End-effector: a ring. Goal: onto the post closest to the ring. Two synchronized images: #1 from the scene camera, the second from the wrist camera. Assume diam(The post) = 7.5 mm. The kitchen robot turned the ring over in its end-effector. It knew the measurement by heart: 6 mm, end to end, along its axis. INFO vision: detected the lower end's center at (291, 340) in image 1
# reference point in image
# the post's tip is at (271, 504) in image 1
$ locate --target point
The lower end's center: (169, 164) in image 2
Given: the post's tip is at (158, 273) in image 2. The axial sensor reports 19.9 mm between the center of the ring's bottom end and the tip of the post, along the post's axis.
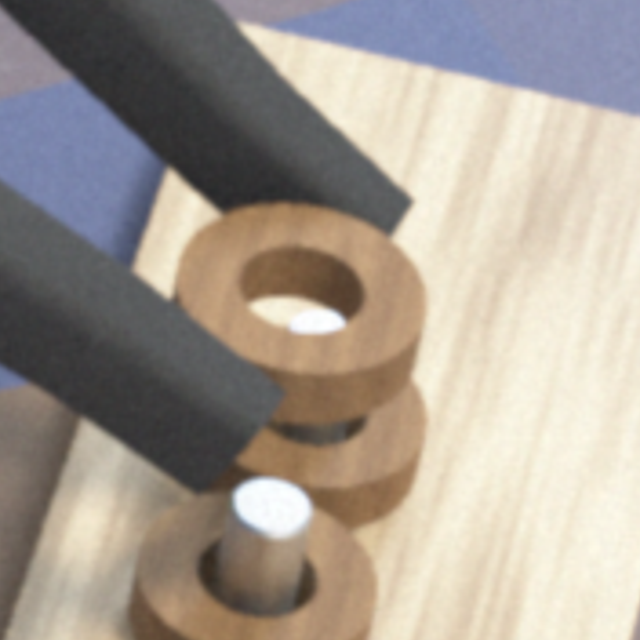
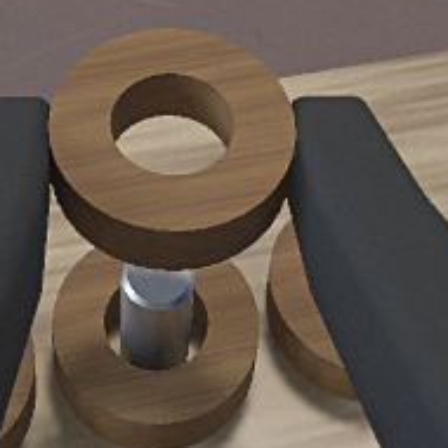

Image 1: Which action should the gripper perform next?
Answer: It's lined up and straight, so slide it straight on.

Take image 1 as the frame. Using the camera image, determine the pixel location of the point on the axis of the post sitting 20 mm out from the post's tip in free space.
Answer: (305, 342)

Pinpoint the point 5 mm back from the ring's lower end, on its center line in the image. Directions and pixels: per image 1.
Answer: (299, 298)

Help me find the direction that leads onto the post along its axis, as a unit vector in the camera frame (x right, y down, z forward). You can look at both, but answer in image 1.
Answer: [-0.06, 0.71, 0.70]

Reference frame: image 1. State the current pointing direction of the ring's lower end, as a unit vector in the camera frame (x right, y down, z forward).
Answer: [-0.06, 0.71, 0.70]

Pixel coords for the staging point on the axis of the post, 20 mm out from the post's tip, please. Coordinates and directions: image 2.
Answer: (165, 153)

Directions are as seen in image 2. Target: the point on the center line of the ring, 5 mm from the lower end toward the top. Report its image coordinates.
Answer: (171, 130)

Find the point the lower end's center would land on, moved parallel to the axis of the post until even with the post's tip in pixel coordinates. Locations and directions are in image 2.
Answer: (162, 284)

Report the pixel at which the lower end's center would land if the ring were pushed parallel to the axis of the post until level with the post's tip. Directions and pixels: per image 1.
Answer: (258, 502)
